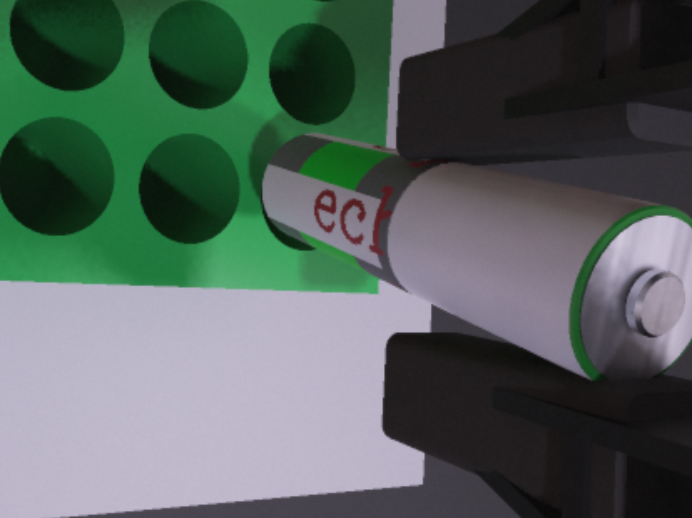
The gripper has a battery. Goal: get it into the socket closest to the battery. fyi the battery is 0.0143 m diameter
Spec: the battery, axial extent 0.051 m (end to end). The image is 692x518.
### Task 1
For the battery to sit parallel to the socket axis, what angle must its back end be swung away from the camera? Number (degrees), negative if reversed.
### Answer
3
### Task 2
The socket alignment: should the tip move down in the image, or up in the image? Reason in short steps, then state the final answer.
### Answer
Tip at (308, 185), socket at (306, 199)
Gap along the axis ≈ 9.3 mm
Pushed straight in, it lands at (273, 187)
Its miss has a component of 12.9 px up in the image
Scale that way ≈ 6.82 px/mm
Offset = 12.9 / 6.82 = 1.9 mm
So: down
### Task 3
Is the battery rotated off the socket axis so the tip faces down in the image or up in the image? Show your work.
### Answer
Tip at (308, 185)
50 mm back along its center line: (647, 300)
If it were straight, that would be at (680, 166)
The difference has a component of 132.5 px down in the image
At about 13.5 px/mm, that's 132.5 / 13.5 = 9.8 mm
Its back end leans asin(9.8 / 50) = 11° that way, so its tip points up in the image
So: up
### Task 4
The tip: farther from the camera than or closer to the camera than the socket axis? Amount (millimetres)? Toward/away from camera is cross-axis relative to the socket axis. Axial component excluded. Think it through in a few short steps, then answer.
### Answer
Tip at (308, 185), socket at (306, 199)
Gap along the axis ≈ 9.3 mm
Pushed straight in, it lands at (273, 187)
Its miss has a component of 32.3 px closer to the camera
Scale that way ≈ 5.86 px/mm
Offset = 32.3 / 5.86 = 5.5 mm
So: 5.5 mm closer
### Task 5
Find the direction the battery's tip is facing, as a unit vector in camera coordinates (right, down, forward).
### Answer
[-0.35, -0.17, 0.92]
